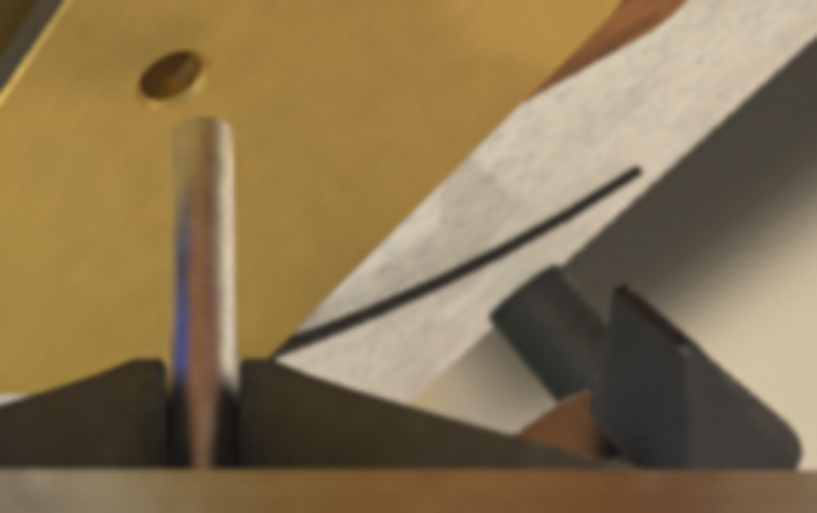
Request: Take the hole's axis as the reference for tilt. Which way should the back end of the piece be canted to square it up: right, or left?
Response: It should be canted right.

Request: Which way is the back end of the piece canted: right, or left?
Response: It's canted left.

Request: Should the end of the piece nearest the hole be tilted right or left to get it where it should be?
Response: left
